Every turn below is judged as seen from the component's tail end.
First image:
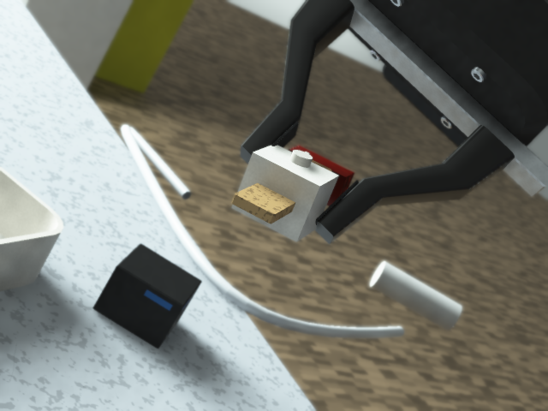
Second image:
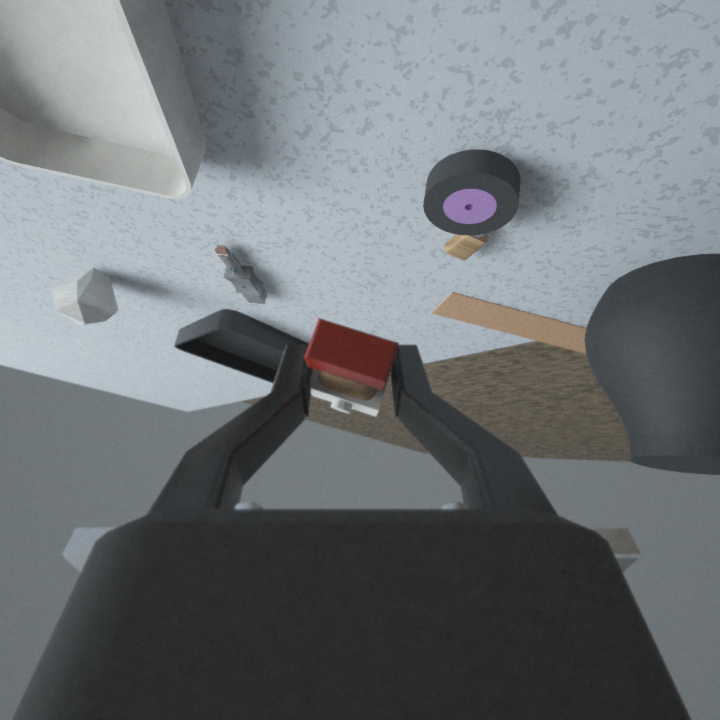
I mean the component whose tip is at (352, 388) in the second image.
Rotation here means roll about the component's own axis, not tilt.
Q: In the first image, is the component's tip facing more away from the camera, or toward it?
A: Toward

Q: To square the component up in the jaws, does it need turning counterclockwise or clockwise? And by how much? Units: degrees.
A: 18° counterclockwise

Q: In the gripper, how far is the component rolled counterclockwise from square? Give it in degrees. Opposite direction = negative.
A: -18
